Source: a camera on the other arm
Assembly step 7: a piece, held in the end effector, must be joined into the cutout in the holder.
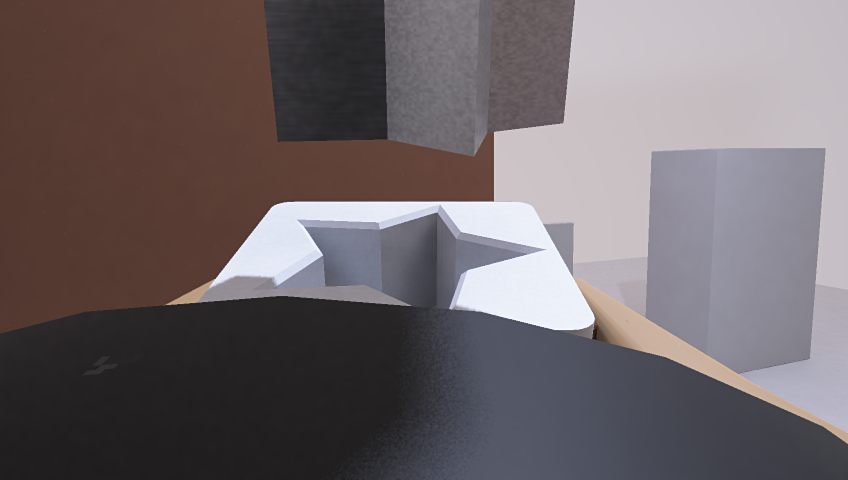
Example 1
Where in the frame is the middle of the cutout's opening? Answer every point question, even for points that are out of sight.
(397, 249)
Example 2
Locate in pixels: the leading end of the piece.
(417, 123)
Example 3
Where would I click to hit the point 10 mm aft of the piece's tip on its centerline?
(416, 45)
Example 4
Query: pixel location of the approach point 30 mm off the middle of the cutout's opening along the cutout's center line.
(394, 53)
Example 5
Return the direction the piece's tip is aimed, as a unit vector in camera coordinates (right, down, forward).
[0.00, 0.93, 0.38]
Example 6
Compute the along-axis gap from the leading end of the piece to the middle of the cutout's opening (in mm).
21
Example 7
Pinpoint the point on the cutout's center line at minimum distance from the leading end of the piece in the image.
(395, 116)
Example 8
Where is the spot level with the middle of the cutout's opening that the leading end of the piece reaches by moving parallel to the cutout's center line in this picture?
(417, 264)
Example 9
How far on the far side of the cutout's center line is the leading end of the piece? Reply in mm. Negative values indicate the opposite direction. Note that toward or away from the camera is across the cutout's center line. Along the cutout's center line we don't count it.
-6
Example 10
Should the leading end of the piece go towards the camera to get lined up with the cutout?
no
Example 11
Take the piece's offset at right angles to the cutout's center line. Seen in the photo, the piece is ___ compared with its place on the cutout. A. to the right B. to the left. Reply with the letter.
A
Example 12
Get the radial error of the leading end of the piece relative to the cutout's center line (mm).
7
